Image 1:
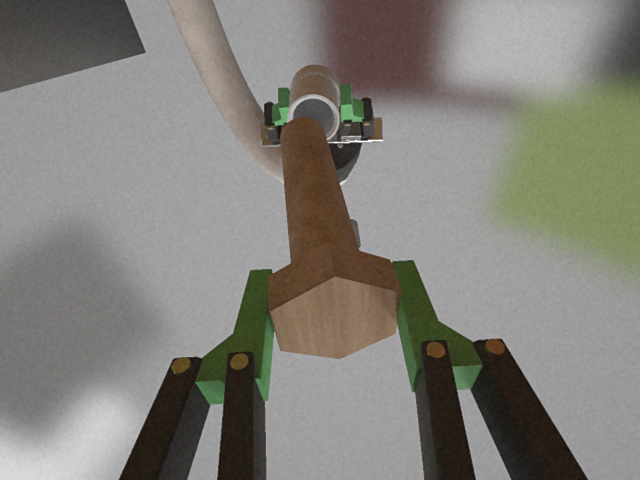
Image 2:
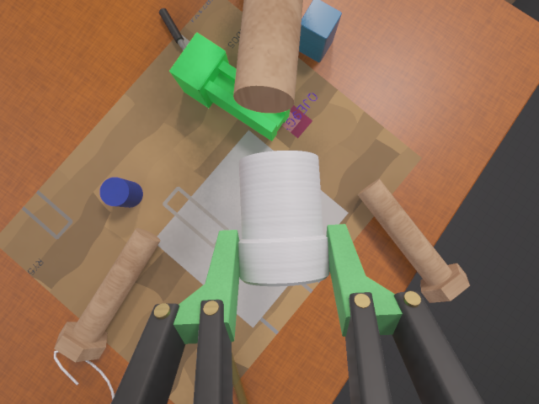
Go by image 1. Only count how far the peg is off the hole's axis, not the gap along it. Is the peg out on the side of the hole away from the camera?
No
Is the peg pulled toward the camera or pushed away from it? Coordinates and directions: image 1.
pulled
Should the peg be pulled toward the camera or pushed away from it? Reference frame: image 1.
pushed
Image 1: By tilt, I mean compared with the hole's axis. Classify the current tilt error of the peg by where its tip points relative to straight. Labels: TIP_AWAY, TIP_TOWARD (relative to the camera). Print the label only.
TIP_AWAY
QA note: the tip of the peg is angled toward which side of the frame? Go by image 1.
Left
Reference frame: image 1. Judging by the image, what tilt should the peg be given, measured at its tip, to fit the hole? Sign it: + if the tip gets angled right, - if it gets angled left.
8°
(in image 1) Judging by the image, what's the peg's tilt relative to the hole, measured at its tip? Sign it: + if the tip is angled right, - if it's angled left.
-8°
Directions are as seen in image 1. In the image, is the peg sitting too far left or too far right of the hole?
Left
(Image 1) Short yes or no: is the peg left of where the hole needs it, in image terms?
Yes
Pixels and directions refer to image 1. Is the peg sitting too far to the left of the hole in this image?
Yes
